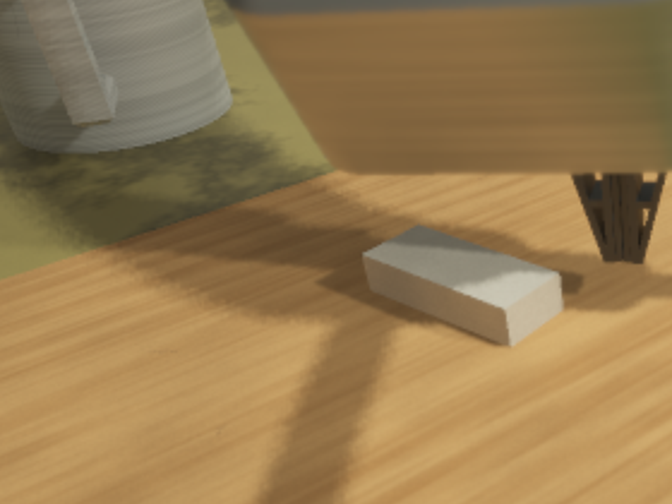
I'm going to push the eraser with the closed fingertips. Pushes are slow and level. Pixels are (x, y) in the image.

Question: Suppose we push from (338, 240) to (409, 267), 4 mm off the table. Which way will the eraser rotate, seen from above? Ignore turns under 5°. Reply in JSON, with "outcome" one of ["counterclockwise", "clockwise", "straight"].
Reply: {"outcome": "straight"}
